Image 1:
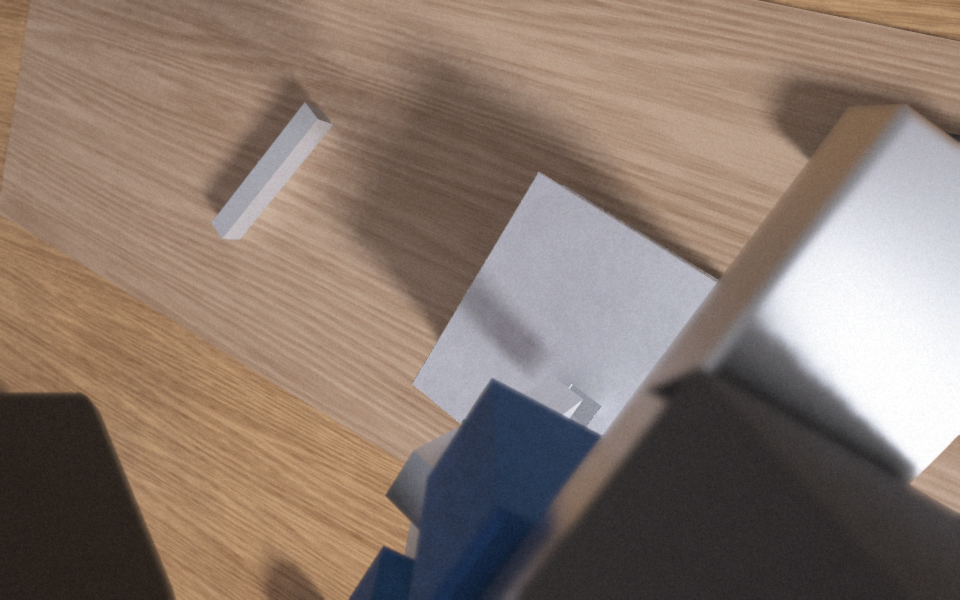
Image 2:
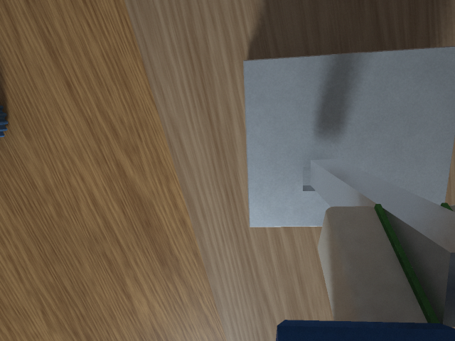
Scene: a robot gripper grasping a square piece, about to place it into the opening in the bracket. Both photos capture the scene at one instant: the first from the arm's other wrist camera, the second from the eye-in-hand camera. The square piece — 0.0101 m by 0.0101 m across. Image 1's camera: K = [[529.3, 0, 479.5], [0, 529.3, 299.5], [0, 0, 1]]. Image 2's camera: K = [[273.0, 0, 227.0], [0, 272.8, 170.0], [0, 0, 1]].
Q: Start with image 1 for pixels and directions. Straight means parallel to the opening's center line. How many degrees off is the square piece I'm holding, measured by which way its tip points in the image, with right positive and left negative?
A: 3°

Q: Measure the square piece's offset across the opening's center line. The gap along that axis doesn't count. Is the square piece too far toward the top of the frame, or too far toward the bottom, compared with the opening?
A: Too far toward the top

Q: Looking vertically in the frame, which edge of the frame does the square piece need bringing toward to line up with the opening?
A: The bottom edge

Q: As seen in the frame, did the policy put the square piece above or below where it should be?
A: Above

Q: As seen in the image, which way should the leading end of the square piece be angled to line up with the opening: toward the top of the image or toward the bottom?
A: top

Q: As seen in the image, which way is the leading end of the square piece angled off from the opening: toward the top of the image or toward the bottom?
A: bottom

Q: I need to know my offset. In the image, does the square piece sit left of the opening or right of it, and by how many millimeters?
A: Left of it, 3 mm

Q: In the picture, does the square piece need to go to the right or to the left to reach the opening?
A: It needs to go to the right.
